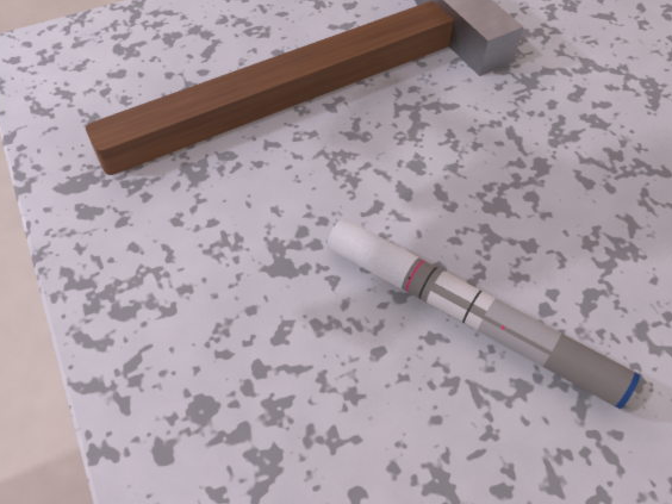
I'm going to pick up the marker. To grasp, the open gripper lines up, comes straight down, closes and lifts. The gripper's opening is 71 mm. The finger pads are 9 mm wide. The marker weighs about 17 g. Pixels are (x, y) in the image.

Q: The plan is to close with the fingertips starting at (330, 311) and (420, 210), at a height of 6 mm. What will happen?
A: It's held firmly, and lifts cleanly.
